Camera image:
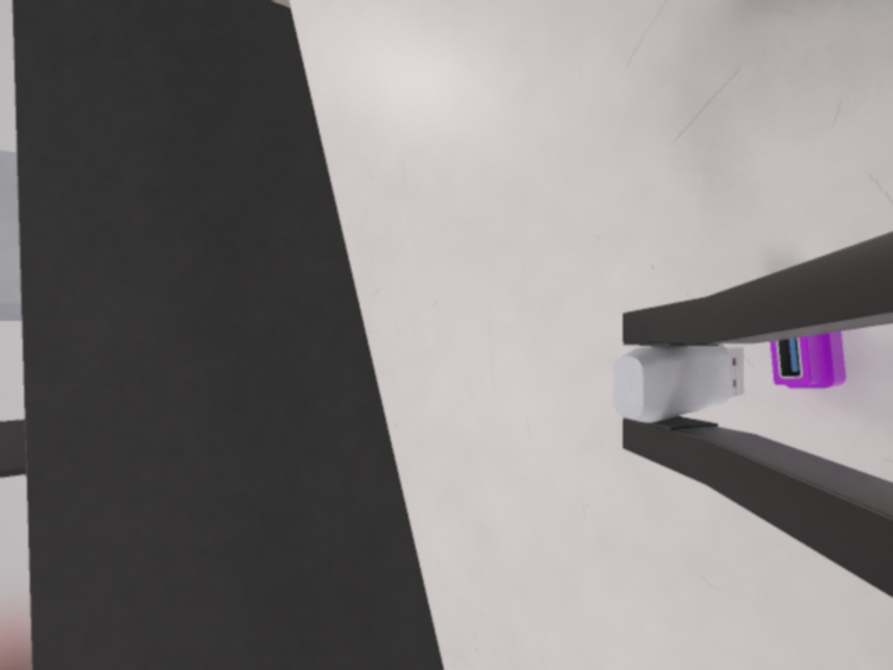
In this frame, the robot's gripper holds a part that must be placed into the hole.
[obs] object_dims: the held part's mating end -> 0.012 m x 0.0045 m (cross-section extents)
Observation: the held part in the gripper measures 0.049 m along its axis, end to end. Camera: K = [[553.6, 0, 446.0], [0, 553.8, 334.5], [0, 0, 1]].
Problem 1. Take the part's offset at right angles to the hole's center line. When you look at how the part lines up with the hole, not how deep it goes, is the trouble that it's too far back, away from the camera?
Yes

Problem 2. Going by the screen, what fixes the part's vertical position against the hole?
Bring it higher

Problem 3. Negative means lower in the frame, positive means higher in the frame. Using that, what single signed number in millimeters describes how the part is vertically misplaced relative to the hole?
-3 mm

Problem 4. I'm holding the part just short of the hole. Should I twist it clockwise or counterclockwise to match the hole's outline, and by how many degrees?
Counterclockwise, 5 degrees.

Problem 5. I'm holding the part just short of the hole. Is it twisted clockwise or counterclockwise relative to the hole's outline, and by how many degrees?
Clockwise, 5 degrees.
